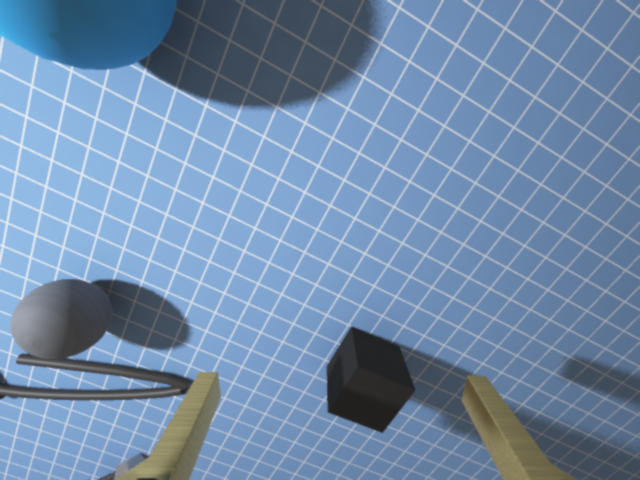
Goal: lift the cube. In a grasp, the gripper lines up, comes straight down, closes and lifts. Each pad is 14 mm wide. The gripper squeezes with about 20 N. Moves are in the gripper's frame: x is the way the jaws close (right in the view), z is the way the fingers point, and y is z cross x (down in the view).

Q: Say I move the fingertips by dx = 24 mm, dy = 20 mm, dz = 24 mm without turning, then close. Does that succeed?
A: Yes

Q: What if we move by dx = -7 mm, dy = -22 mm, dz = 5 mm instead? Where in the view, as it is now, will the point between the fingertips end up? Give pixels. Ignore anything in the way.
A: [326, 337]

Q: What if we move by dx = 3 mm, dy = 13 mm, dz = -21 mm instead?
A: [351, 458]

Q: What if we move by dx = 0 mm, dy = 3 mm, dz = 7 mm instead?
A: [340, 380]

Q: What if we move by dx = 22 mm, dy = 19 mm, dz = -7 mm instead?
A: [393, 433]

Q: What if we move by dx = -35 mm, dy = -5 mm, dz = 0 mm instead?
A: [260, 378]
